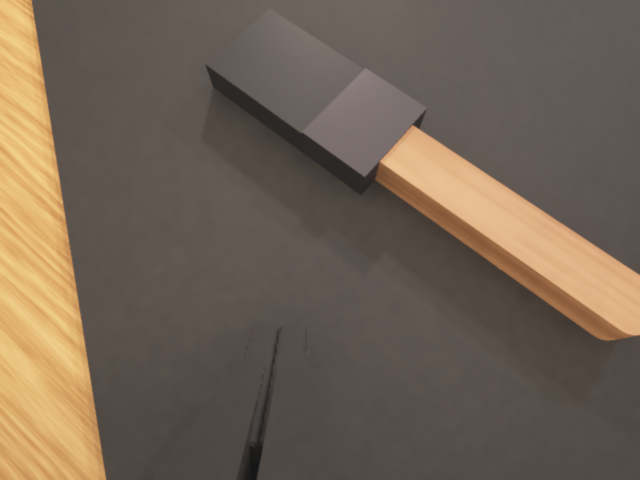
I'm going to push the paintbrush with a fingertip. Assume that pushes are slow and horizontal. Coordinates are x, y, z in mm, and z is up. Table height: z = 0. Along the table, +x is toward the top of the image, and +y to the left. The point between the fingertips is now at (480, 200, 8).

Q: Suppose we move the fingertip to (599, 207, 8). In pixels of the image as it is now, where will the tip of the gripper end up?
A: (272, 28)

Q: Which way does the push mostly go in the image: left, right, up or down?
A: up

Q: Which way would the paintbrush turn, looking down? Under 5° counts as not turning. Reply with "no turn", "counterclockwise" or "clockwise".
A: clockwise

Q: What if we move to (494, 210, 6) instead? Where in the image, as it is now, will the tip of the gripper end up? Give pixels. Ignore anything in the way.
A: (249, 304)

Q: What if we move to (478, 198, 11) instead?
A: (284, 359)
